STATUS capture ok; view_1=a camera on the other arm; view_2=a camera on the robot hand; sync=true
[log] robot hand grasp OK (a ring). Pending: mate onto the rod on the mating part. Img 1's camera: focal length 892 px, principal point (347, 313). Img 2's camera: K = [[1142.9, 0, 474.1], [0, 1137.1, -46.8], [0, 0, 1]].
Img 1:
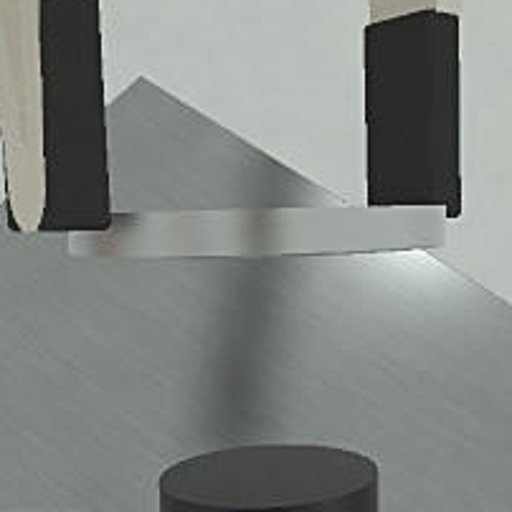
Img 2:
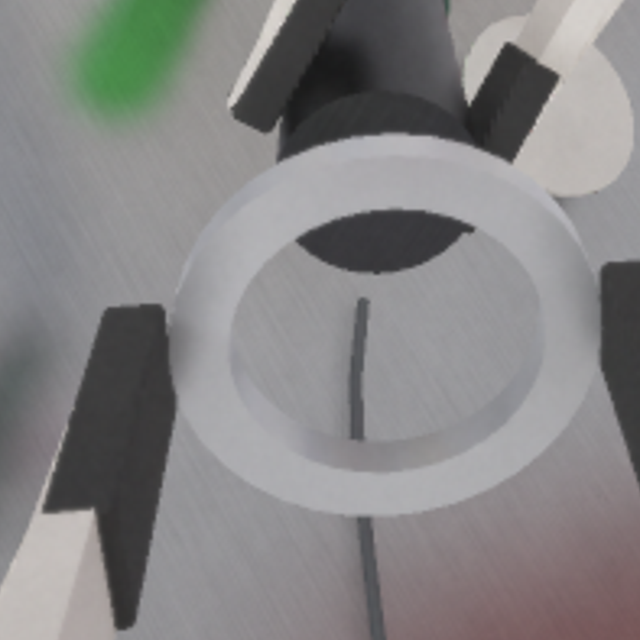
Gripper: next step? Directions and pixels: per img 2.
It's lined up and straight, so guide it straight on.
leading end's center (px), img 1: (261, 249)
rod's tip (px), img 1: (269, 472)
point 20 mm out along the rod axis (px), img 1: (263, 305)
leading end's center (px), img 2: (388, 318)
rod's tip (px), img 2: (379, 185)
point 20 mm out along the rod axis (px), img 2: (385, 280)
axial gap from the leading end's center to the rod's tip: 26.5 mm
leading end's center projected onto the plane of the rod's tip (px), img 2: (379, 185)
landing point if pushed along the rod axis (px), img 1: (269, 472)

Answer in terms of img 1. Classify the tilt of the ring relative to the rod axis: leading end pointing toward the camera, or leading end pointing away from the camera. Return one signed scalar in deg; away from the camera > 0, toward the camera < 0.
0

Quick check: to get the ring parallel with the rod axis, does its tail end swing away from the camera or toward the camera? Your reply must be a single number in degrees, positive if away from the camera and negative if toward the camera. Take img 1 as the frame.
0
